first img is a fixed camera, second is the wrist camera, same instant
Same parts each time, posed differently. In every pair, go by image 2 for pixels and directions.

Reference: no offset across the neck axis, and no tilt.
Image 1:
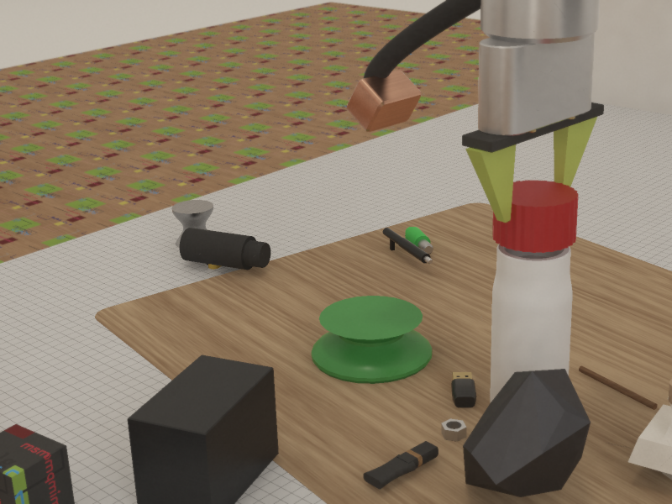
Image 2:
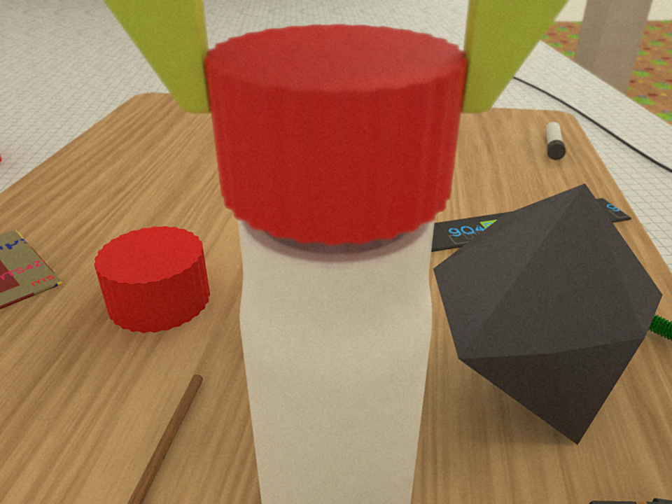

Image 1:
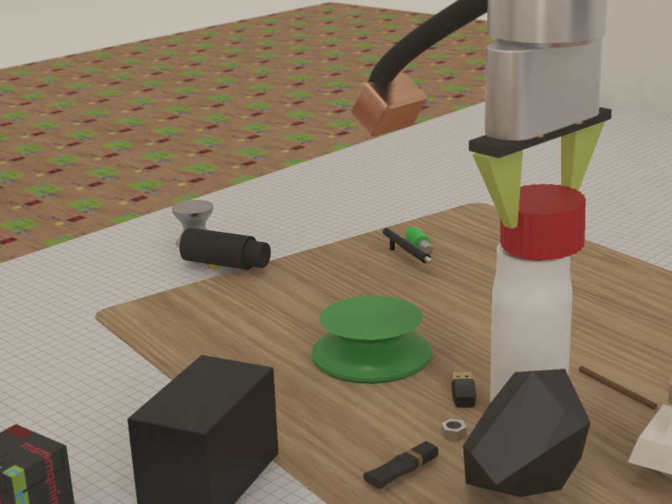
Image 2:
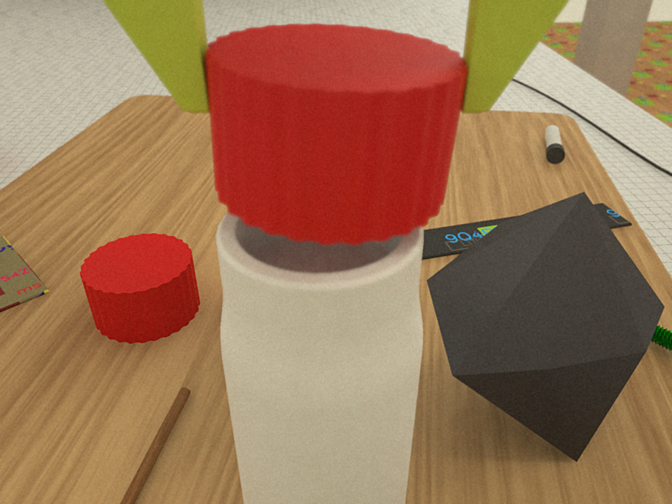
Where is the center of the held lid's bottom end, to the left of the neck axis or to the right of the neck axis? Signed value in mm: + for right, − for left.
2

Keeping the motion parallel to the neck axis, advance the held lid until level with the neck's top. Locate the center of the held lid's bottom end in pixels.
[330, 206]
